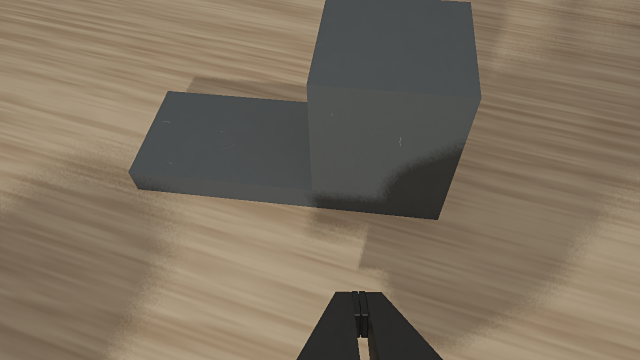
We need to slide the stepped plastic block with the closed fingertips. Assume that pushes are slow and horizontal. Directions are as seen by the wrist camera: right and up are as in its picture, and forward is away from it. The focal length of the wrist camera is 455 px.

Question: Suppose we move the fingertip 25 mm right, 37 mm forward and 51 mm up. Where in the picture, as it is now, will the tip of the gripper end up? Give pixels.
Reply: [407, 163]

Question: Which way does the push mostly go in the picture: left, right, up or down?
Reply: up

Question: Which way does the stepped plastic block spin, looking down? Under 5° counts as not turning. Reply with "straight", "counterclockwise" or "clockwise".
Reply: counterclockwise
